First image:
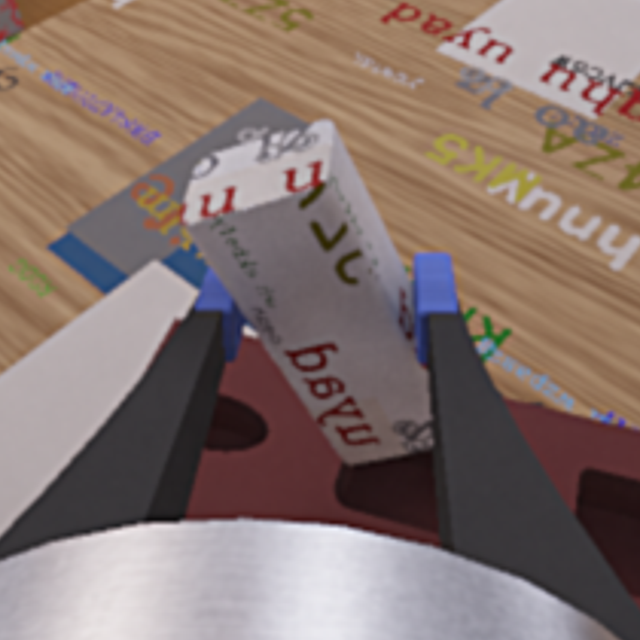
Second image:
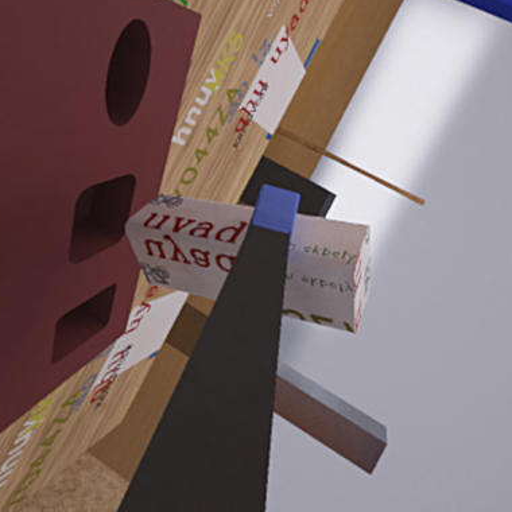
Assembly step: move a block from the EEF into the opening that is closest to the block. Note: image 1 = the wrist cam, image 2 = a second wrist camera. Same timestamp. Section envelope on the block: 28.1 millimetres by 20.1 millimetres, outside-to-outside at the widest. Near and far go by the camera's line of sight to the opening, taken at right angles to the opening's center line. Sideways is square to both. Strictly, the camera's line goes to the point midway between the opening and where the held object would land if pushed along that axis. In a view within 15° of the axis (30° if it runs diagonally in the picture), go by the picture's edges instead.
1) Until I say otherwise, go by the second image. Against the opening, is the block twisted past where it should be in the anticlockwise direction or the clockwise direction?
anticlockwise

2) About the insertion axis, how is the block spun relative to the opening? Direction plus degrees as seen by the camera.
CCW 15.4°

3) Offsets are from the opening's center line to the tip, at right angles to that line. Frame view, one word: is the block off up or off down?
up

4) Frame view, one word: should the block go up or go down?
down

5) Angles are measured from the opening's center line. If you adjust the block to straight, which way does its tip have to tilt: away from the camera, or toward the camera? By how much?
Toward the camera, 15.4 degrees

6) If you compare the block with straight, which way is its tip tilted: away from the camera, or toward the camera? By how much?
Away from the camera, 15.4 degrees

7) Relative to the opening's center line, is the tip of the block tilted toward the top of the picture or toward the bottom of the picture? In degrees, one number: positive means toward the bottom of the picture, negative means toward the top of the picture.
15.2

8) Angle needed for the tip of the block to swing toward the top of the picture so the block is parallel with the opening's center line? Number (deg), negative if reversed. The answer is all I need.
15.2
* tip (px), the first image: [400, 416]
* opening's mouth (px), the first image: [408, 473]
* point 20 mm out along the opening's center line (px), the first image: [410, 429]
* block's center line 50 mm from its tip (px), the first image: [311, 263]
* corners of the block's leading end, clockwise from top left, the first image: [345, 392], [457, 367], [462, 442], [340, 466]
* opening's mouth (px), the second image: [103, 218]
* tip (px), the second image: [157, 238]
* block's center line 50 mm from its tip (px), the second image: [288, 264]
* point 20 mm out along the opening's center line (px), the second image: [148, 245]
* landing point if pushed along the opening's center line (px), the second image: [109, 210]
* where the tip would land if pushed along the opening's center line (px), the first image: [399, 463]
